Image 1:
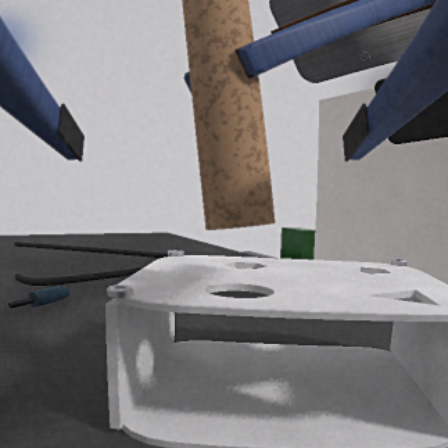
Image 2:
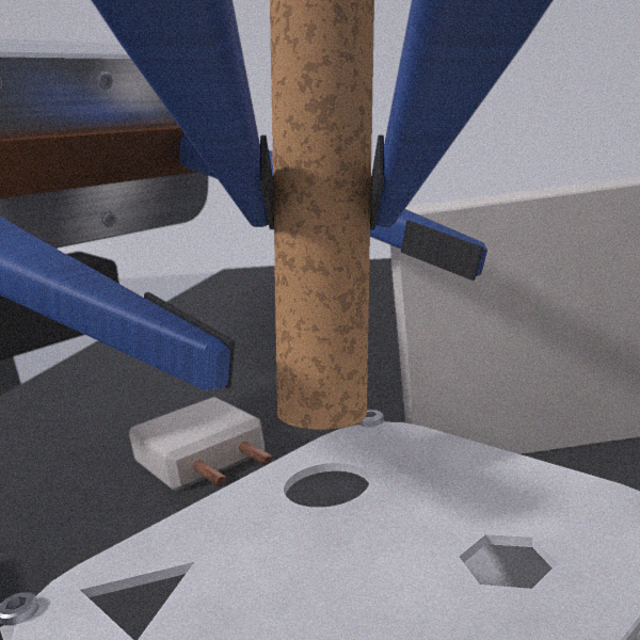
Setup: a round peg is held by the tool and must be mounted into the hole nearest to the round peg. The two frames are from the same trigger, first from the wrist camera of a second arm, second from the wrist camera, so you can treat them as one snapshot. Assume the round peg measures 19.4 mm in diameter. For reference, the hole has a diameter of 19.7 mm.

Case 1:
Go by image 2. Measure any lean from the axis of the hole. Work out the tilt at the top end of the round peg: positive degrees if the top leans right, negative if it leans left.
+7°

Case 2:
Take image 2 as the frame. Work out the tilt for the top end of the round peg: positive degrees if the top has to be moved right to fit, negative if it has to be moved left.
-7°

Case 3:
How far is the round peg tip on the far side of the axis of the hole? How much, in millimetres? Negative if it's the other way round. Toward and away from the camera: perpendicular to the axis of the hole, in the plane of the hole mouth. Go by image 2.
-0.7

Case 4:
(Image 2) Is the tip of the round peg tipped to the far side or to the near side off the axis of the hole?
near side

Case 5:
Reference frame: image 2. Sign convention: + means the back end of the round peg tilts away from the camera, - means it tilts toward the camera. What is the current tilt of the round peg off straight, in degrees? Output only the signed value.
+4
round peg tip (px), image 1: [240, 226]
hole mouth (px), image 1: [239, 290]
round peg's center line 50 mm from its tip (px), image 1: [221, 53]
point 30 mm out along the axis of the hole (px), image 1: [243, 182]
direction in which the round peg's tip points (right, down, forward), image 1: [0.10, 0.99, 0.08]
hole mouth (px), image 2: [326, 483]
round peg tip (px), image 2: [322, 413]
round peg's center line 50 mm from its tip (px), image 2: [322, 174]
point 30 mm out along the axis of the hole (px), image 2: [309, 360]
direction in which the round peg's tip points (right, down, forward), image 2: [0.00, 0.96, 0.27]
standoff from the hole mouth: 17.8 mm
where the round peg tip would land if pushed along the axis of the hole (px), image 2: [331, 484]
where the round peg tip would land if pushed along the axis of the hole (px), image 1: [238, 289]
